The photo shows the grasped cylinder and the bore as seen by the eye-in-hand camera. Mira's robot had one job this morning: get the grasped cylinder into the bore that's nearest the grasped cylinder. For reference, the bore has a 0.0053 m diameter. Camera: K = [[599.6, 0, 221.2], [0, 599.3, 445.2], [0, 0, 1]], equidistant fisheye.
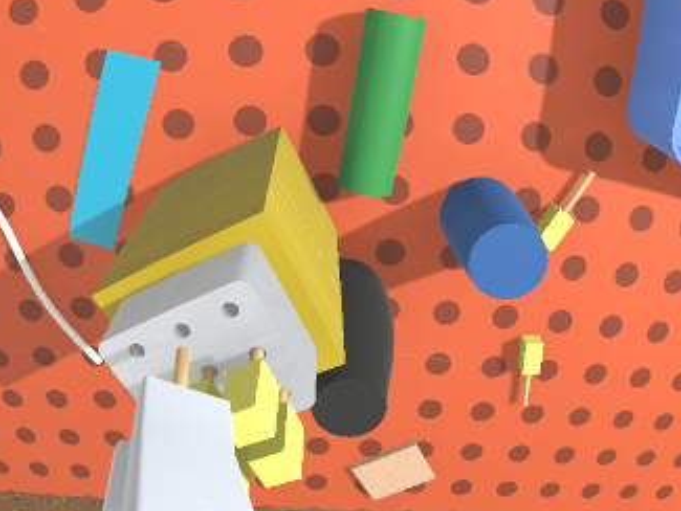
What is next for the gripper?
Swing the grasped cylinder's tail end 7.4 degrees left and 3.3 degrees away from the camera, pivoting on its tip. Move the grasped cylinder 2.4 mm left and 2.9 mm away from the camera. Then slide it straight in.
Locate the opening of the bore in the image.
(181, 330)
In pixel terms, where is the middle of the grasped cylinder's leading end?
(183, 352)
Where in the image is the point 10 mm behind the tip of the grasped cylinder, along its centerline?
(181, 372)
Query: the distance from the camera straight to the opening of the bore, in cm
18.5 cm
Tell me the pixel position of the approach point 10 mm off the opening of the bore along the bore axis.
(175, 348)
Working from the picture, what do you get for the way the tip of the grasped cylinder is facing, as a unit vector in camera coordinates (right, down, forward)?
[-0.01, -0.68, 0.74]
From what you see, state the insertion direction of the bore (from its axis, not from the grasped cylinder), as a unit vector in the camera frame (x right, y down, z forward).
[0.13, -0.68, 0.72]
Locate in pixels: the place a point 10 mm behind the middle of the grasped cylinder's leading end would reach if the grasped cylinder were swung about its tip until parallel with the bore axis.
(176, 372)
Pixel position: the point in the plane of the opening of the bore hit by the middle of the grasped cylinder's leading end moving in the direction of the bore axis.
(191, 325)
